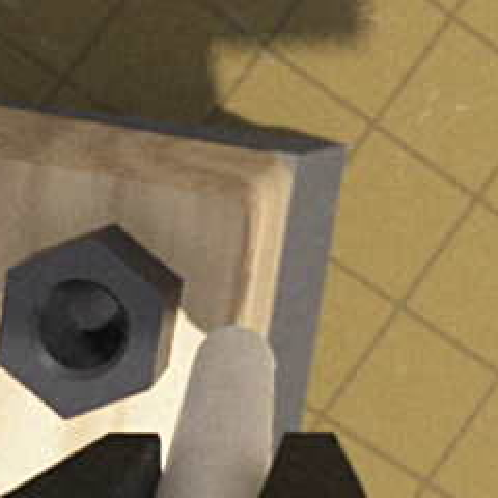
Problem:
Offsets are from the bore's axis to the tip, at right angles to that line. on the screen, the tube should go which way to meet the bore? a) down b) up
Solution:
b
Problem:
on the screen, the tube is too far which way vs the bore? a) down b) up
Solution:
a
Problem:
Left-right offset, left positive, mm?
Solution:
-20.6 mm
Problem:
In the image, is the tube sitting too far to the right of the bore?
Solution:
Yes
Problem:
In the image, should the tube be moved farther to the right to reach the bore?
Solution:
No
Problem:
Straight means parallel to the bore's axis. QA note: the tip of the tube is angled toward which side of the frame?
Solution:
Left
